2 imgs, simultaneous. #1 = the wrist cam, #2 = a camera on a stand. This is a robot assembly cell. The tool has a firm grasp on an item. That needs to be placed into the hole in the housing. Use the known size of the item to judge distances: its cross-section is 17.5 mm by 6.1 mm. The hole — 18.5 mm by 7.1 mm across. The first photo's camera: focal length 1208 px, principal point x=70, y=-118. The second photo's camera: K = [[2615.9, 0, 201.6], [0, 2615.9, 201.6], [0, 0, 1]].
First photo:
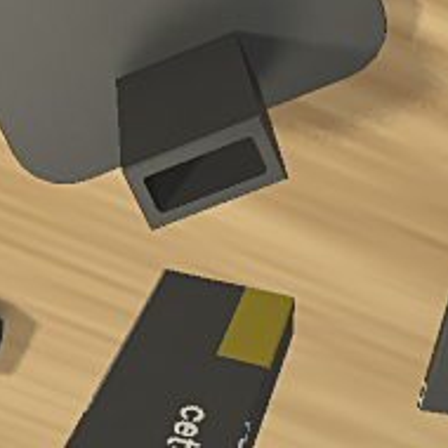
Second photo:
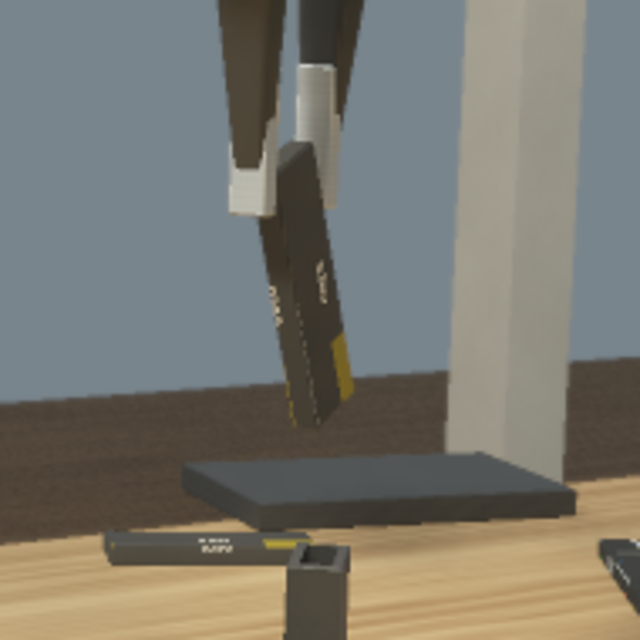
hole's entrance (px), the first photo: x=205, y=175
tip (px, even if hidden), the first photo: x=228, y=299
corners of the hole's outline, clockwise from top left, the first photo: x=141, y=178, x=251, y=134, x=268, y=172, x=159, y=214
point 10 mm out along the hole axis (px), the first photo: x=211, y=210
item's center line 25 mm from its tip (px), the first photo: x=171, y=425
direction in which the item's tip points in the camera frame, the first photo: [0.37, -0.25, 0.89]
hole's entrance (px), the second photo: x=319, y=555
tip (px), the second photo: x=324, y=410
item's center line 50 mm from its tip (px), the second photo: x=288, y=198
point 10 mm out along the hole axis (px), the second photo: x=321, y=509
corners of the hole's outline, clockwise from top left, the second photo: x=306, y=544, x=338, y=546, x=332, y=565, x=298, y=563
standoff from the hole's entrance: 31.6 mm
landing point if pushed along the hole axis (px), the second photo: x=318, y=555
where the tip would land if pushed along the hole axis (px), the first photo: x=204, y=174
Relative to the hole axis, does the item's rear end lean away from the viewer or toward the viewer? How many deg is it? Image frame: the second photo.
toward, 19°
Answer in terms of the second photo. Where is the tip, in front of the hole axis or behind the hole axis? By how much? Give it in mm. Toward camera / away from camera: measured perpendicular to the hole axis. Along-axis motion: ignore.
0.0 mm
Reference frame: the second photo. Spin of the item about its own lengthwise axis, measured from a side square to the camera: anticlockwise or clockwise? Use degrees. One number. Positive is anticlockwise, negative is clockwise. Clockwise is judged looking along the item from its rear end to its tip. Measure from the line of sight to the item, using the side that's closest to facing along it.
-32
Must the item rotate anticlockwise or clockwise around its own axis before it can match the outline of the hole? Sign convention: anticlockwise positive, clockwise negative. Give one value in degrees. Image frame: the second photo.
24
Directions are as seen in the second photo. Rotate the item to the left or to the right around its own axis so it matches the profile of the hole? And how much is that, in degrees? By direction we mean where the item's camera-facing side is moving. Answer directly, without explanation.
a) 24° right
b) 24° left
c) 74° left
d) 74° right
a
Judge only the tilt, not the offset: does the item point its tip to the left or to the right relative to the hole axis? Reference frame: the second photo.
right
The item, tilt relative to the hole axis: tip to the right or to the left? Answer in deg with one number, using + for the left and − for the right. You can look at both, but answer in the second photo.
-11
